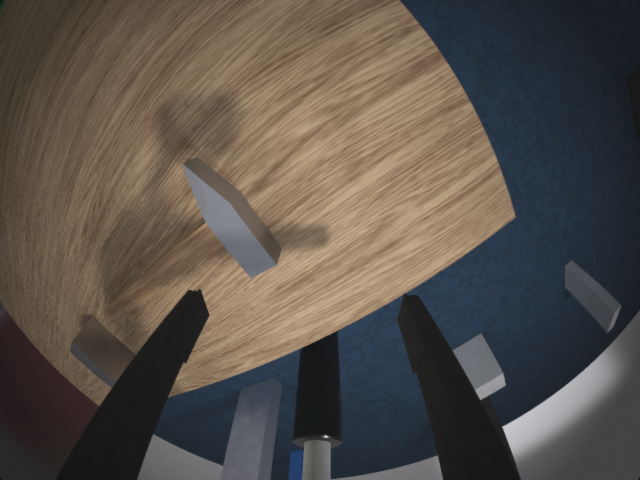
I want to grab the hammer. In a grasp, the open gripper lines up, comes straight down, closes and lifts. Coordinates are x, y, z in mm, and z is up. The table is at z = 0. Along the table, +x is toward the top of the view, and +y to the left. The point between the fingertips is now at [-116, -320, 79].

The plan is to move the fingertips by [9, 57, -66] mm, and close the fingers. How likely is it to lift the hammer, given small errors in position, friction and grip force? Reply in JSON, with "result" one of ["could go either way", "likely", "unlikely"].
{"result": "likely"}

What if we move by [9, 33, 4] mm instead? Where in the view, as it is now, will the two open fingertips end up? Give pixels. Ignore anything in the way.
[143, 287] and [327, 299]

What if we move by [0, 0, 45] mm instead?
[164, 382] and [429, 396]

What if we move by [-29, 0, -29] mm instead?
[234, 308] and [379, 311]

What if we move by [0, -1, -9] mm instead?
[213, 290] and [396, 294]

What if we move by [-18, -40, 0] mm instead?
[291, 335] and [462, 327]

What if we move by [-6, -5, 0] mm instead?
[217, 312] and [408, 315]
